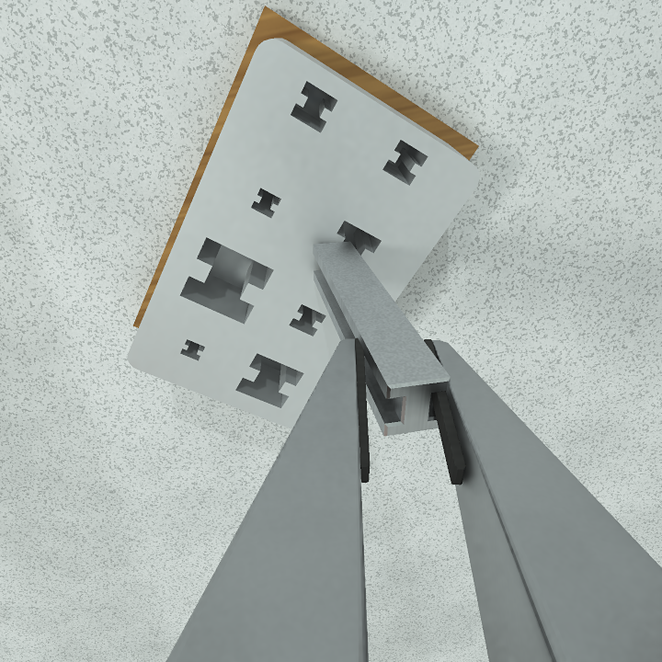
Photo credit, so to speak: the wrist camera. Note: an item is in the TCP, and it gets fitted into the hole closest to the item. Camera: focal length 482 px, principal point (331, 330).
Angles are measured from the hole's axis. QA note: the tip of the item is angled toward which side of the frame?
Left

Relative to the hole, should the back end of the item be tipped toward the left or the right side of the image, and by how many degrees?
Toward the left side, 10 degrees

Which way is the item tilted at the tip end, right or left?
Left

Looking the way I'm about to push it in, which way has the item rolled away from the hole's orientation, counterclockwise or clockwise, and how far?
Counterclockwise, 29°.

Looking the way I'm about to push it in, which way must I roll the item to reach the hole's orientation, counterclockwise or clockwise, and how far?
Clockwise, 29°.

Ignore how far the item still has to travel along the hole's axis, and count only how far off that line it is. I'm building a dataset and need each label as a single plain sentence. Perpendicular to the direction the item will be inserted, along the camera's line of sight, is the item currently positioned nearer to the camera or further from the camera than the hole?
It is positioned further from the camera.

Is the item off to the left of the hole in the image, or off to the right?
It's off to the left.
